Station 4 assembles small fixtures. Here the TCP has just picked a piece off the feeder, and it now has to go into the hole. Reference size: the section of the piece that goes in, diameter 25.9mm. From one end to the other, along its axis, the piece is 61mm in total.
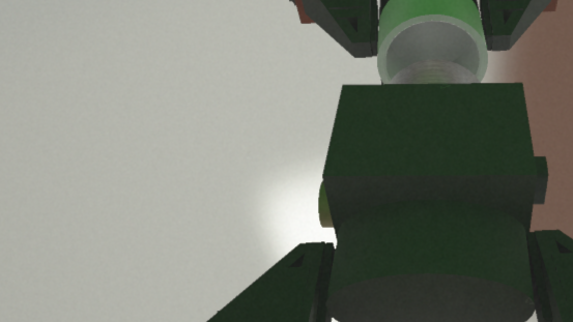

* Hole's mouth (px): (432, 63)
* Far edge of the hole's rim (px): (435, 100)
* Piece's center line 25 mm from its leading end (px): (433, 167)
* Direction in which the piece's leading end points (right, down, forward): [0.03, -0.68, 0.74]
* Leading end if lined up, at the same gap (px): (435, 99)

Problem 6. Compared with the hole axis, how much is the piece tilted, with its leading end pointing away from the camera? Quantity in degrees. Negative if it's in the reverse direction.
0

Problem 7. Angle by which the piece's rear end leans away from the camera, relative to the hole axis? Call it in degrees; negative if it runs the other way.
0

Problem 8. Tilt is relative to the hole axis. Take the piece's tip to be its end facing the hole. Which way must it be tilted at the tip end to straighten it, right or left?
left

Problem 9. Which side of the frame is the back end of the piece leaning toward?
Left
